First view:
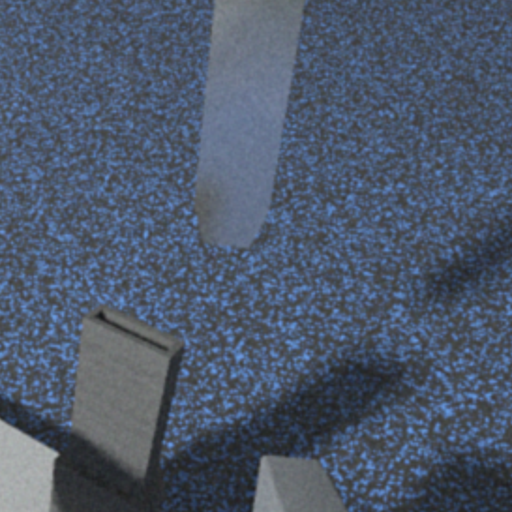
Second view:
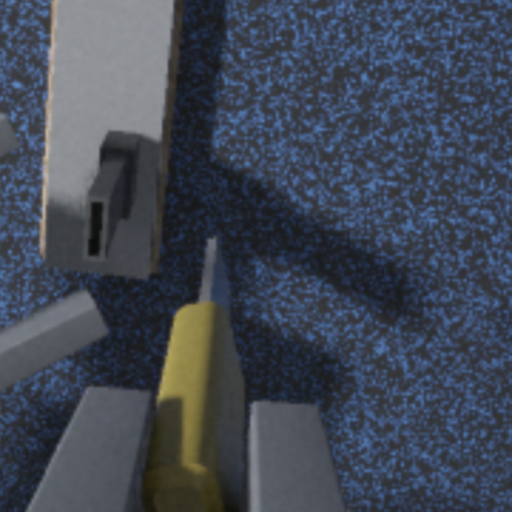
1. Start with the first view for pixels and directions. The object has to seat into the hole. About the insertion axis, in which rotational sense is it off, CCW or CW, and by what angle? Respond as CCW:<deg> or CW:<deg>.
CCW:19.9

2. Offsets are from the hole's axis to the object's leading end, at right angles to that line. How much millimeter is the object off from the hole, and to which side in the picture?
13.0 mm to the right

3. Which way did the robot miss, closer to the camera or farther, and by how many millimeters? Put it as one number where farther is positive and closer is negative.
+28.3 mm

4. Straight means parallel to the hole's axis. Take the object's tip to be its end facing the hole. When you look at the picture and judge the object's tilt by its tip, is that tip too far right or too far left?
The tip is too far right.

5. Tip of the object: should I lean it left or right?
Left.

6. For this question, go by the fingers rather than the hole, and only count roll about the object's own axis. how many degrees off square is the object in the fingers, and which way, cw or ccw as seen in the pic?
17.3° ccw

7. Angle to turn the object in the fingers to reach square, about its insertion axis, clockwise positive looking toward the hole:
+17.3°

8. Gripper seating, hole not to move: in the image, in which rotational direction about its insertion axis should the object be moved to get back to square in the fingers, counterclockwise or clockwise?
Clockwise
